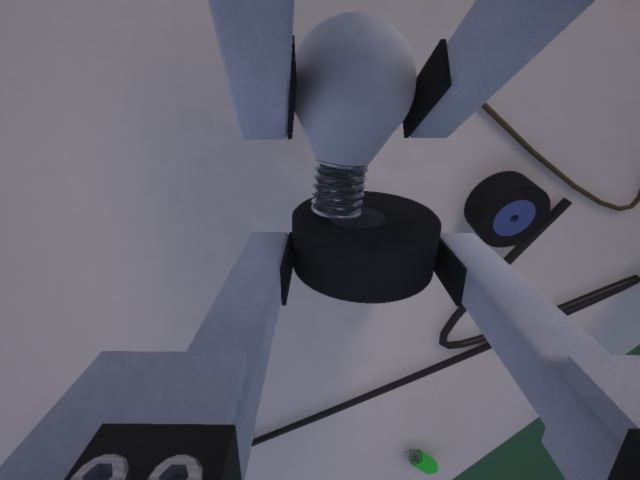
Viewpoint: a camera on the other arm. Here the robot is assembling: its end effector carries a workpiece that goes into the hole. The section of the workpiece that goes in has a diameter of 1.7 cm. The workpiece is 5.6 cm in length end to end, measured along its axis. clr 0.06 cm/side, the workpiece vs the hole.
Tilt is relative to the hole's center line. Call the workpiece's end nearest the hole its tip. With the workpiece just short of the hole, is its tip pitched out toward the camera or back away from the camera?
Out toward the camera
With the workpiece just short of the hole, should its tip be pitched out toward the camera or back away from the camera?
Back away from the camera
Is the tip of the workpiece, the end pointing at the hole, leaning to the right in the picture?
No
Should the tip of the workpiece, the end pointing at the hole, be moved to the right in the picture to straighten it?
Yes
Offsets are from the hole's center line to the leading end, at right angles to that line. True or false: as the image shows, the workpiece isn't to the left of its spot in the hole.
False
